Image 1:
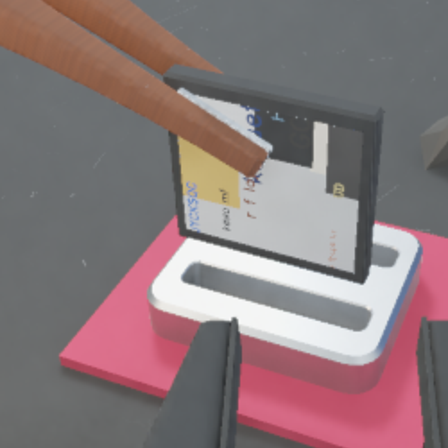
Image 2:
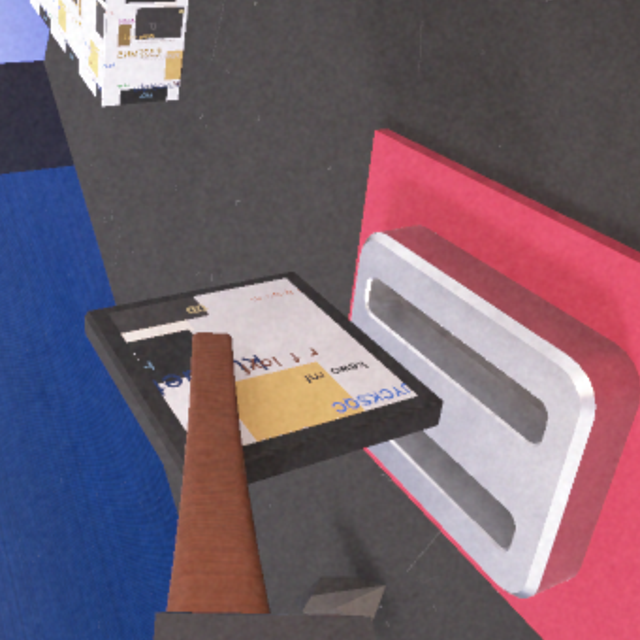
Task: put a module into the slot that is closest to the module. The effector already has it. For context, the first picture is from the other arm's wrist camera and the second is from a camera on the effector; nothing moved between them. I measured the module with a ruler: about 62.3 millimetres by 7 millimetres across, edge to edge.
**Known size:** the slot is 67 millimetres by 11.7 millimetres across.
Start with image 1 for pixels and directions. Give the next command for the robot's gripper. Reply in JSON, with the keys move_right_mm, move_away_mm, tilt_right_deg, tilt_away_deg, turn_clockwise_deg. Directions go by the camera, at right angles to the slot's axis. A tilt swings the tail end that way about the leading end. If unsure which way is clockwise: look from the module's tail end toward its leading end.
{"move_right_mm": 0.7, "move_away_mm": 8.9, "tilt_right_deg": 0, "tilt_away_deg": 0, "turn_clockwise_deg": 0}
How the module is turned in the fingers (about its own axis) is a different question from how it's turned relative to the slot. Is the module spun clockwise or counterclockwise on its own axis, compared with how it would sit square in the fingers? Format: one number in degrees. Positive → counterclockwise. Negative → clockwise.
0
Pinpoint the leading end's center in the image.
x=272, y=255
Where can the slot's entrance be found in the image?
x=274, y=294
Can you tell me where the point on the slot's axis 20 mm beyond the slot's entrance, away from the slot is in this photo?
x=274, y=249
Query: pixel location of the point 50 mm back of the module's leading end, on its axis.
x=270, y=118
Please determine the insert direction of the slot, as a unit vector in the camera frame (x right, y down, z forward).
[-0.03, 0.80, 0.60]
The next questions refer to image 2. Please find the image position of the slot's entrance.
x=443, y=352
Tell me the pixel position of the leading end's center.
x=359, y=338
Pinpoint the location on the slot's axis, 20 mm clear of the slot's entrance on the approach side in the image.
x=379, y=369
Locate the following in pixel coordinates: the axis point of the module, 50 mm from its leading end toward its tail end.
x=168, y=385
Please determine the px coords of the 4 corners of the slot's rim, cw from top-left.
x=370, y=274, x=549, y=408, x=536, y=450, x=364, y=309
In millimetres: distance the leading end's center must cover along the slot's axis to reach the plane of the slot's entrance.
25.3 mm
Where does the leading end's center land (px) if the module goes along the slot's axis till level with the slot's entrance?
x=442, y=318
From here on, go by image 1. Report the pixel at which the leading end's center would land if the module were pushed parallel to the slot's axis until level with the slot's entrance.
x=272, y=313
